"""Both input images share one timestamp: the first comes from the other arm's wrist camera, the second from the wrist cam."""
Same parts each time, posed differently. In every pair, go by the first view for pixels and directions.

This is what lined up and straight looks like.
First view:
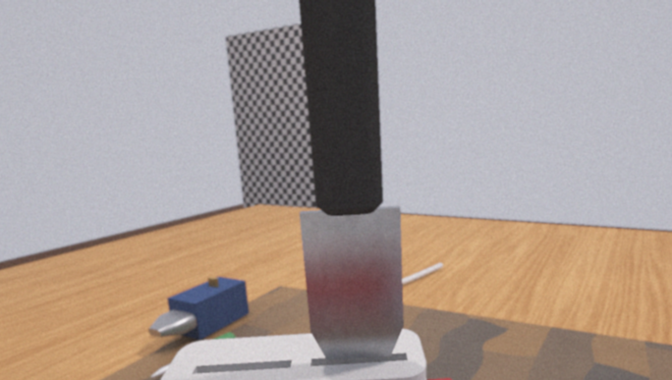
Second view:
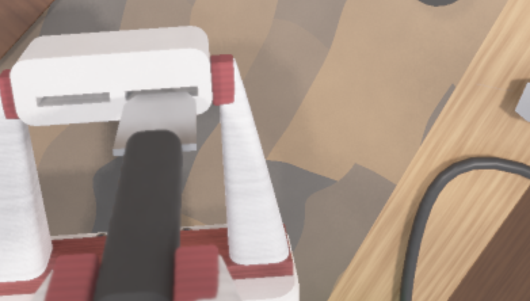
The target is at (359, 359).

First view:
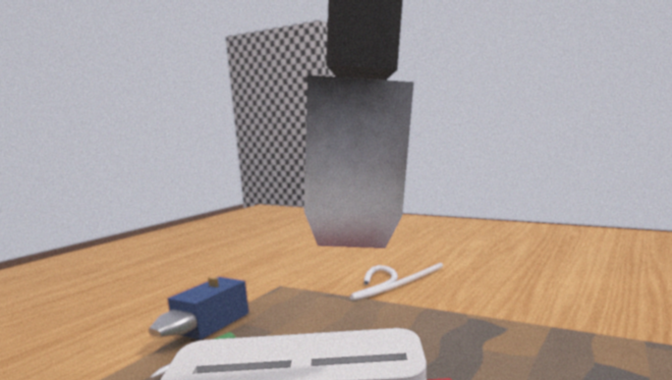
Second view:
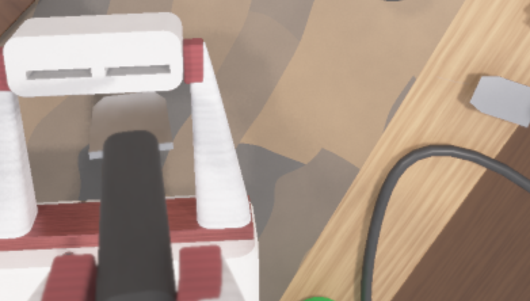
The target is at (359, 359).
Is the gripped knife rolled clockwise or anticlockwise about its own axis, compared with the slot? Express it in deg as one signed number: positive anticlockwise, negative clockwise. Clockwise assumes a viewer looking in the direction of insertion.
2

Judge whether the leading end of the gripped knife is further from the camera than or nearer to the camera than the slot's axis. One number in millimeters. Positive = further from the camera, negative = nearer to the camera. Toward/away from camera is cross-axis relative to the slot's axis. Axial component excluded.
2.5

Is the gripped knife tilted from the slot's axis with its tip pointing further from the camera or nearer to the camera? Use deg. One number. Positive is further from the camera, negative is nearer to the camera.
0

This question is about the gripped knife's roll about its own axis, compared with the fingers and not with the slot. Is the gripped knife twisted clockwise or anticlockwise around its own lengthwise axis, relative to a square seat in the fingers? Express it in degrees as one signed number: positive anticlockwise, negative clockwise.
0
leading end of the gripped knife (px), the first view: (351, 246)
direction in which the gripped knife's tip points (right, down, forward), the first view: [-0.06, 0.95, 0.30]
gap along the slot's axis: 27.8 mm

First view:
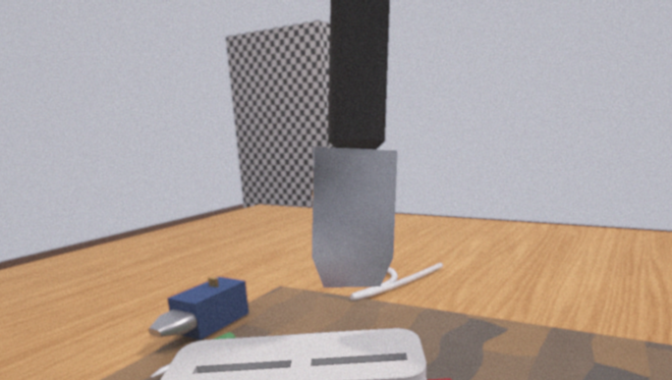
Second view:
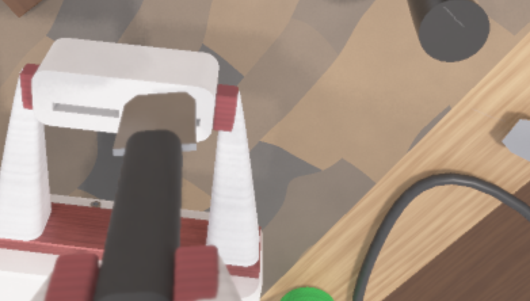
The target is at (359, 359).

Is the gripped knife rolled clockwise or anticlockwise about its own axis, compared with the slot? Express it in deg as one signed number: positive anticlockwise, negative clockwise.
9

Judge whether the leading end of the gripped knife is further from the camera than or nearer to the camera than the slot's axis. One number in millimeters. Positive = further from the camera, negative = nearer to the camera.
17.4

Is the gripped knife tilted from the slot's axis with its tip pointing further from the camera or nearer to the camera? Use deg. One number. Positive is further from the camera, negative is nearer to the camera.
-10

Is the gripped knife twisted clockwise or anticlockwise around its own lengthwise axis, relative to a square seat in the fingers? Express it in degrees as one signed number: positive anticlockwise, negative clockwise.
0
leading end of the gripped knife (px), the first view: (352, 286)
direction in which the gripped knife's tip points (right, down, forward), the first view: [-0.03, 0.99, 0.13]
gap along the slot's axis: 11.4 mm

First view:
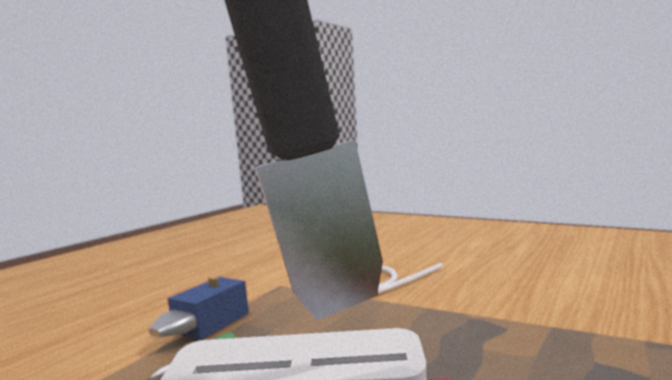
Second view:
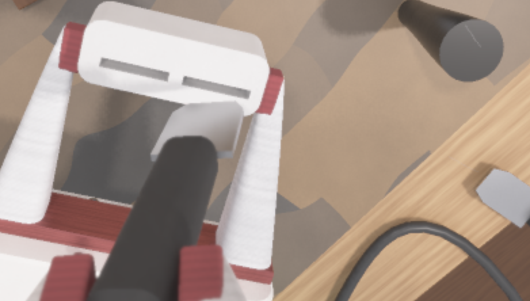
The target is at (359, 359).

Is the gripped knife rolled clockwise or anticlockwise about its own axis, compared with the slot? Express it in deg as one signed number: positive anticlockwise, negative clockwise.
21

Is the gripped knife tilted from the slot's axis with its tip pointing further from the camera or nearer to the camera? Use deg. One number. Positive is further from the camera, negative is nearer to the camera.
0

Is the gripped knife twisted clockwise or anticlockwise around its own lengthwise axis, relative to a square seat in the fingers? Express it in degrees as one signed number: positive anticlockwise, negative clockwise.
3
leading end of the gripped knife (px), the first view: (347, 307)
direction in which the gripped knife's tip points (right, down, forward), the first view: [0.22, 0.92, 0.31]
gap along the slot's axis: 13.9 mm

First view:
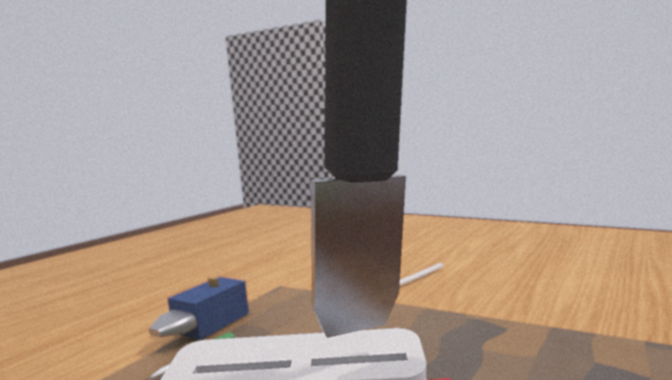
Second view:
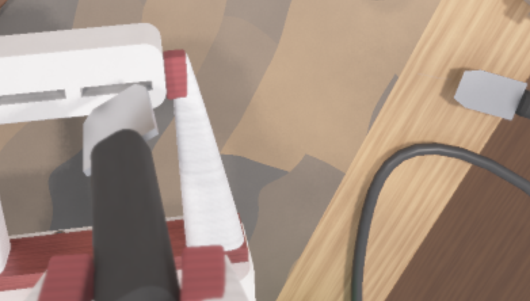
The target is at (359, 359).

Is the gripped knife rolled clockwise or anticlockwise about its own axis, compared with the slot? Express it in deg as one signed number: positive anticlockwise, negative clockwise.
26

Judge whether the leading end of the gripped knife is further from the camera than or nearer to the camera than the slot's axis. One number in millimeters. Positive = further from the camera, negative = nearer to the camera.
0.3

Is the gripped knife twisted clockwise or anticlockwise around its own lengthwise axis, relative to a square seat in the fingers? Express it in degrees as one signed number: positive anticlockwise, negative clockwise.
26
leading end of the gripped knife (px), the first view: (356, 330)
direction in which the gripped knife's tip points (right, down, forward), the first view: [-0.03, 0.95, 0.30]
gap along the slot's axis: 7.6 mm

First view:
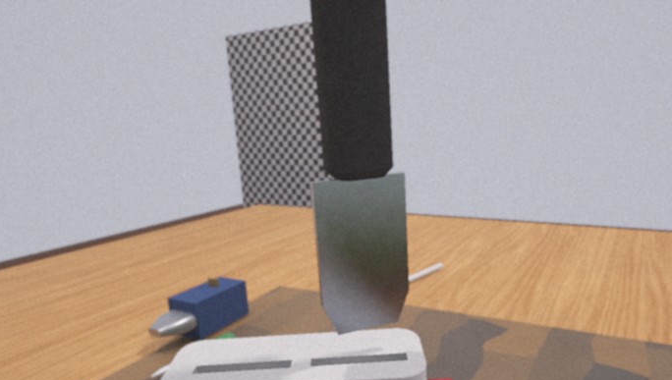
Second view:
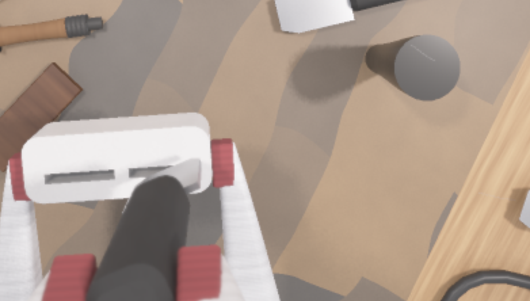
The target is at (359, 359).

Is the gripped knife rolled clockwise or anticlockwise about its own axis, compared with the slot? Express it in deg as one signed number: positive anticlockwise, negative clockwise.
19

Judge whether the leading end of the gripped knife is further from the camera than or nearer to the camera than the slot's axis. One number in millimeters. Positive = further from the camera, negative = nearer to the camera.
2.6

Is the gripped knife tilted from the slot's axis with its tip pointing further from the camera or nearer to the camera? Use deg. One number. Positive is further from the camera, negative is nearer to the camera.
-3

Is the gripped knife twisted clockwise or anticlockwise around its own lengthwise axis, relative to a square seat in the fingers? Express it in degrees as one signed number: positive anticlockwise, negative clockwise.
19
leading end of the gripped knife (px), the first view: (368, 327)
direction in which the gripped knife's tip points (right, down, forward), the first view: [0.06, 0.97, 0.25]
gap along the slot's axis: 6.9 mm
